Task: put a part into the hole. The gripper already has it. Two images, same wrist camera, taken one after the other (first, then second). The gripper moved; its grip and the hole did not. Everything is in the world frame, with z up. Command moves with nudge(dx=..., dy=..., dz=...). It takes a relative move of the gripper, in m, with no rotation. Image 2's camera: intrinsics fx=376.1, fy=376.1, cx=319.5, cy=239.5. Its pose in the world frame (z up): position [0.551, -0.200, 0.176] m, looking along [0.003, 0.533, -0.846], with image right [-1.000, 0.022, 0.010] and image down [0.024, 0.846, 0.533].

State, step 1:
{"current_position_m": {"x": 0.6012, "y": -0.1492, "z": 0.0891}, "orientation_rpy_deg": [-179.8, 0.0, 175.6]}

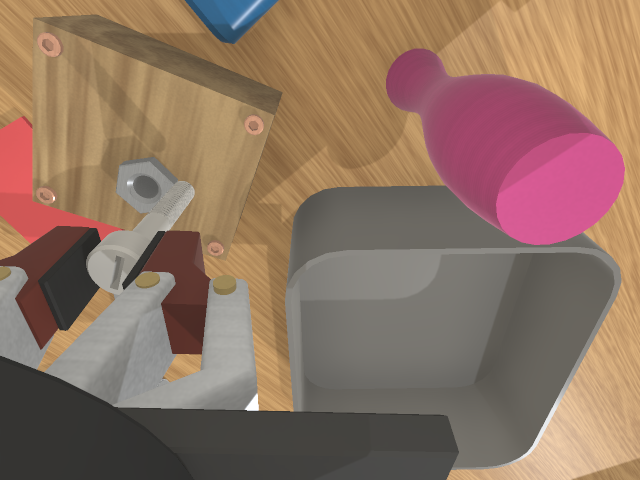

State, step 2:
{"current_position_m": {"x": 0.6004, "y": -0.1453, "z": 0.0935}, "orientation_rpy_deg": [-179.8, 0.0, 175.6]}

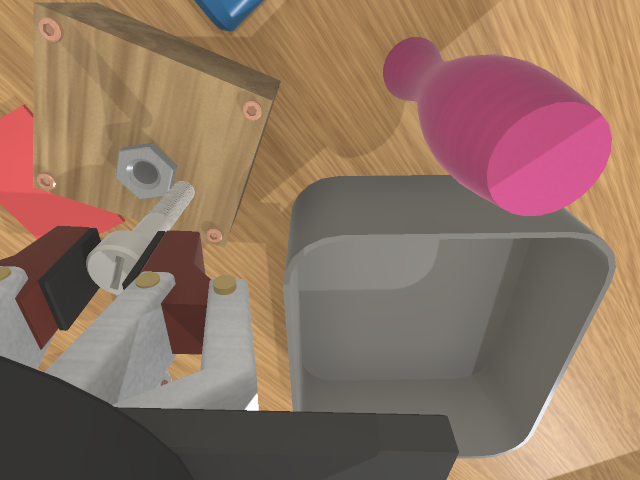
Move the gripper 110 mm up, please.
nudge(dx=0.0000, dy=0.0000, dz=0.1100)
